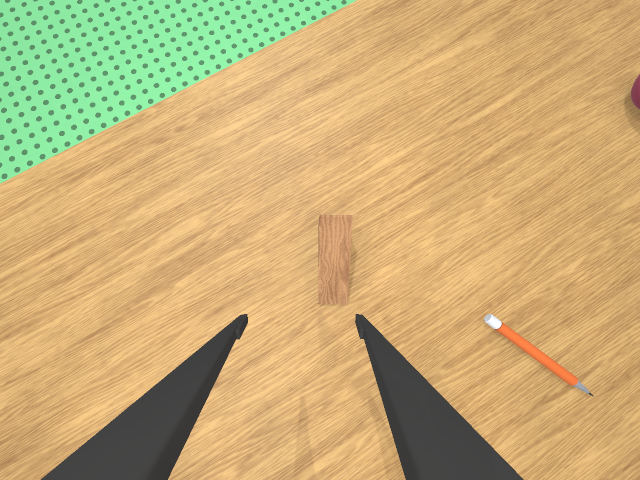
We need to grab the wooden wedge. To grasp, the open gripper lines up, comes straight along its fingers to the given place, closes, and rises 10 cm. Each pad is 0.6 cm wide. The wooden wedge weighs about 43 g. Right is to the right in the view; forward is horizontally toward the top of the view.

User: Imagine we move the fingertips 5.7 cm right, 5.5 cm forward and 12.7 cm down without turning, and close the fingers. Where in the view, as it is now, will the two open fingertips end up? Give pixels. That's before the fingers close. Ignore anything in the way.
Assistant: [332, 245] and [387, 245]

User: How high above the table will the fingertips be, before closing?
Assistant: 0.4 cm

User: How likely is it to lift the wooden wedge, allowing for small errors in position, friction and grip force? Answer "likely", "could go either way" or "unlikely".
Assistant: unlikely

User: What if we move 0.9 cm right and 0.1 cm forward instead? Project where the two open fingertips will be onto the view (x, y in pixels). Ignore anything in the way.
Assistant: [264, 316] and [370, 316]

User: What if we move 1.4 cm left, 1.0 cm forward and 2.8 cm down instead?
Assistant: [238, 294] and [327, 294]

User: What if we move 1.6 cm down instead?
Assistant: [254, 313] and [351, 313]

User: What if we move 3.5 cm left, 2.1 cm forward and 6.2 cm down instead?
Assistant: [226, 278] and [300, 278]
